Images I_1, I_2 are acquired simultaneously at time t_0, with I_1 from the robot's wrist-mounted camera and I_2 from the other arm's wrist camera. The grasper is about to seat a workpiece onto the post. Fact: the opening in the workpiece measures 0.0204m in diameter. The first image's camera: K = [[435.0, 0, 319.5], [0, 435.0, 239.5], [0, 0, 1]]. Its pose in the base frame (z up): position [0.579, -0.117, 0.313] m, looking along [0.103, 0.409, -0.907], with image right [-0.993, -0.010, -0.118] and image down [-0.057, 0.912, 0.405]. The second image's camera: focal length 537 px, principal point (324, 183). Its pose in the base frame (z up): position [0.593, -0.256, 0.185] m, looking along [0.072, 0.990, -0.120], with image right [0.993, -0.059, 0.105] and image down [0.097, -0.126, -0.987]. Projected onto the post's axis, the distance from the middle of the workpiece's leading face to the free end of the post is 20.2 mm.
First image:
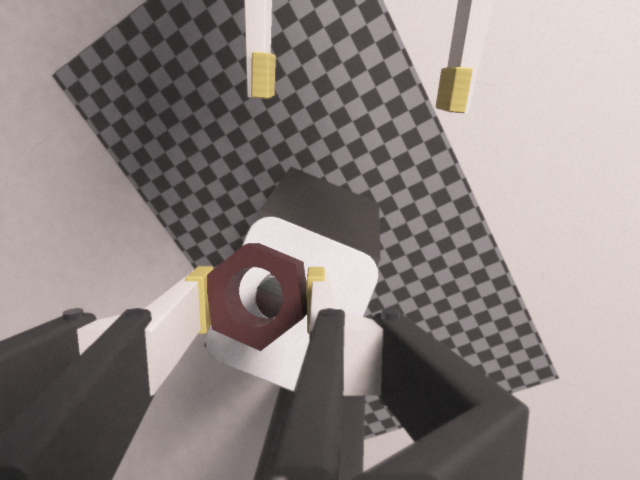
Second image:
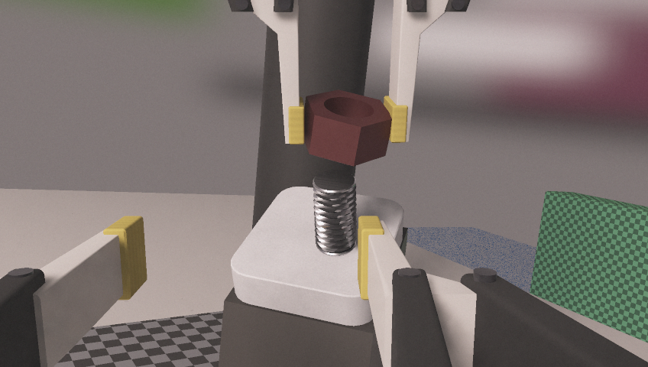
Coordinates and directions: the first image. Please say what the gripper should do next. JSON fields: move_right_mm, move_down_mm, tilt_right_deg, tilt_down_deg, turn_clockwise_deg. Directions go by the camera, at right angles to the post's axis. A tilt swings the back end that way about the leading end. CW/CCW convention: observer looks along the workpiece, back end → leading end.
{"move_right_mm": 3.4, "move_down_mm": 5.7, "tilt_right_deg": 10, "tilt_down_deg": 0, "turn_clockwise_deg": 0}
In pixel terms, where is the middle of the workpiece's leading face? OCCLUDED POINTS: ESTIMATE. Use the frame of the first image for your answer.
(265, 291)
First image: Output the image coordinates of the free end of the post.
(277, 298)
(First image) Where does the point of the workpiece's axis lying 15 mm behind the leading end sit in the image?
(254, 296)
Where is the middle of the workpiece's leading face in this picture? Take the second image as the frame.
(342, 144)
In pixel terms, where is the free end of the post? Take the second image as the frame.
(334, 180)
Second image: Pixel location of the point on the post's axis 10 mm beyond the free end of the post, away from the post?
(333, 160)
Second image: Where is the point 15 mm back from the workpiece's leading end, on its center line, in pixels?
(348, 111)
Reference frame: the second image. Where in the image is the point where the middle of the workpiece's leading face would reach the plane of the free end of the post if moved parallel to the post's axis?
(343, 186)
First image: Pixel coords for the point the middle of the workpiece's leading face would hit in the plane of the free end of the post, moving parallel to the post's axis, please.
(269, 285)
